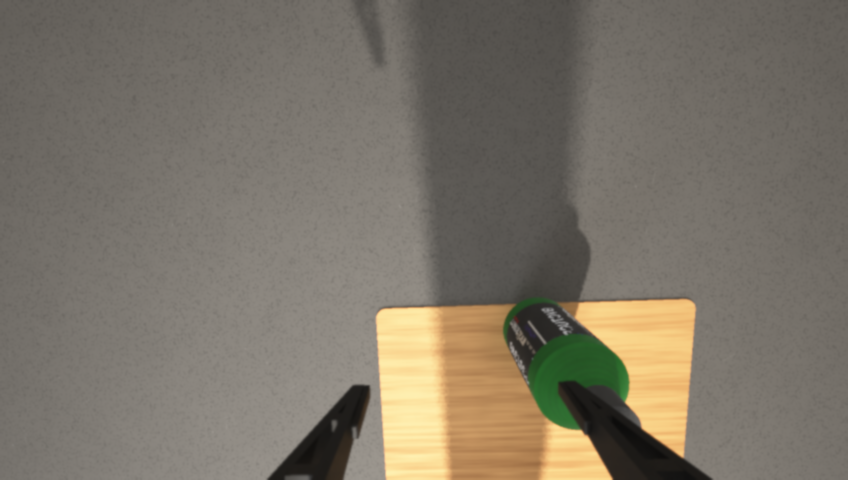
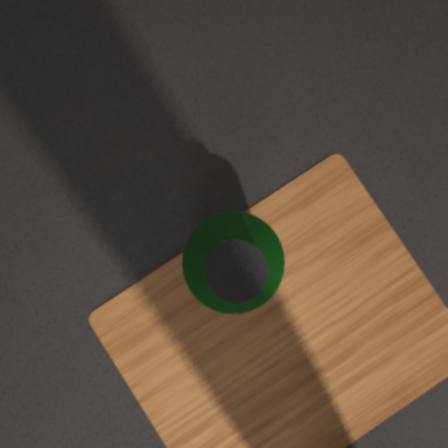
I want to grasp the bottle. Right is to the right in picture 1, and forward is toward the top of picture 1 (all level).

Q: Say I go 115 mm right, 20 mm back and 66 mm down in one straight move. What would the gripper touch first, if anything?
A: Nothing
